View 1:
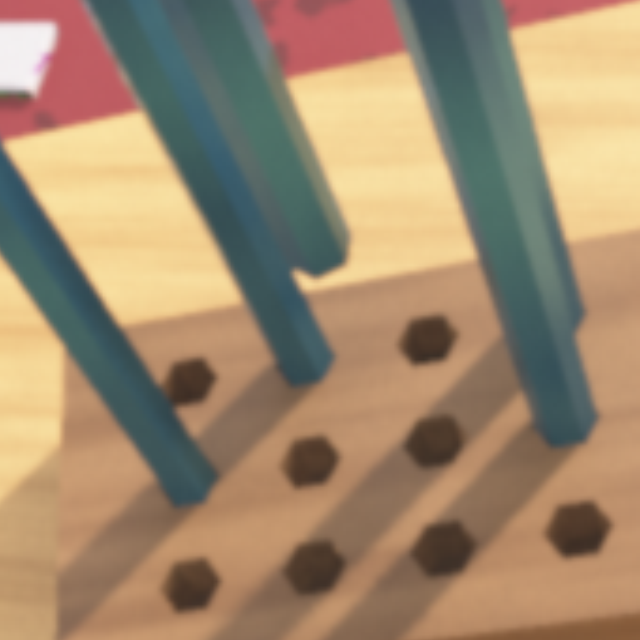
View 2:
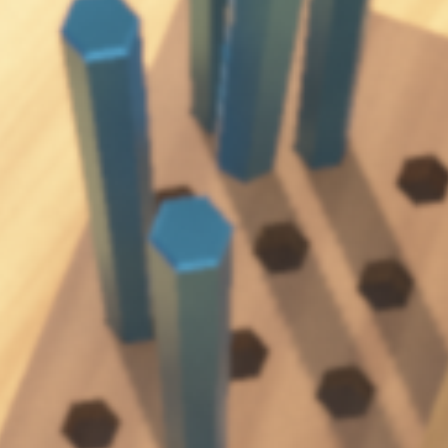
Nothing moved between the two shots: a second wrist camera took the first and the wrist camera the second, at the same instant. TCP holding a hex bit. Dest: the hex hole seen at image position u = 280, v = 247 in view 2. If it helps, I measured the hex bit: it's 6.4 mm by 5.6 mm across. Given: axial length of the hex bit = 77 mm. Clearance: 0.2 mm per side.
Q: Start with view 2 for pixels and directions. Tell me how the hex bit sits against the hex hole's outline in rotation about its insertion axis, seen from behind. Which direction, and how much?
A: Counterclockwise, 20 degrees
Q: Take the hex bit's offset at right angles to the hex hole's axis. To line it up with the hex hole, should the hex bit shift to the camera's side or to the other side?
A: the other side
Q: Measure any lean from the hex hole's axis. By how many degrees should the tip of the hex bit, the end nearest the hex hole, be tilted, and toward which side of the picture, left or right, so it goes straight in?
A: 2° to the right
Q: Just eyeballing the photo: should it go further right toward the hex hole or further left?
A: It should go further right.
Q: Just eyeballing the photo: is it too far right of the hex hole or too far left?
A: It's too far left.
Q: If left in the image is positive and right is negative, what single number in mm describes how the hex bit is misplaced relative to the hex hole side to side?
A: +4.4 mm
